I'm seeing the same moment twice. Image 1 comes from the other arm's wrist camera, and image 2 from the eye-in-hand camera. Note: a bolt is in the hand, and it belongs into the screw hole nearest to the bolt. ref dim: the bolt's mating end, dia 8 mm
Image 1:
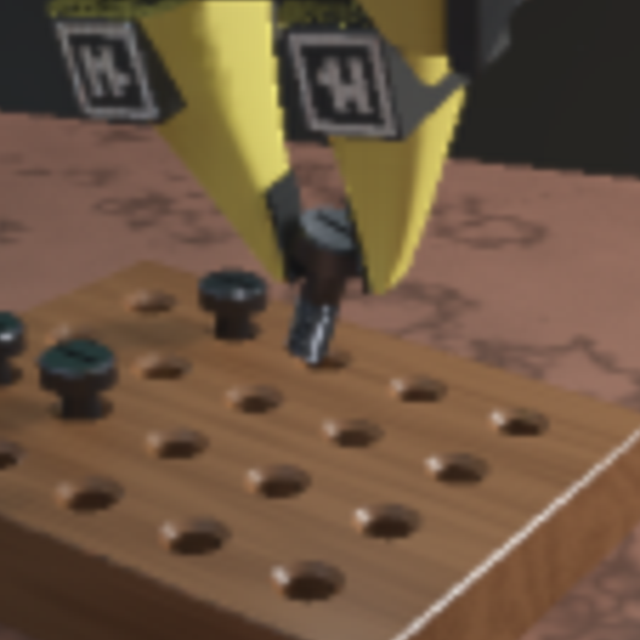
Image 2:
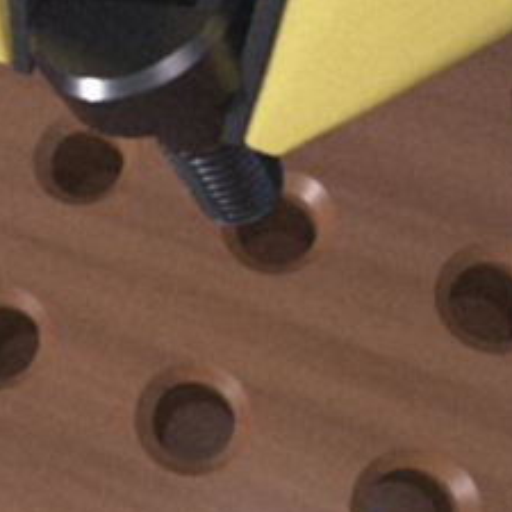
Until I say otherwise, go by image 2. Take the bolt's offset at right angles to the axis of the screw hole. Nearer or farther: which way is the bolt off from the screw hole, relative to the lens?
Nearer
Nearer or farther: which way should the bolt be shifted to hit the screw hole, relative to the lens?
Farther
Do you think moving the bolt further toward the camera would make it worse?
Yes
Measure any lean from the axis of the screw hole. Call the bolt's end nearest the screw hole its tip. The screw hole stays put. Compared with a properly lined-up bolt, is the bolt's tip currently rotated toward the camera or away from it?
The tip is rotated 6° toward the camera.
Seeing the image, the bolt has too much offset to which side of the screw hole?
The left
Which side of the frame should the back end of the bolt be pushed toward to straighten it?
Right
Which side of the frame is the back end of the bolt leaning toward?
Left
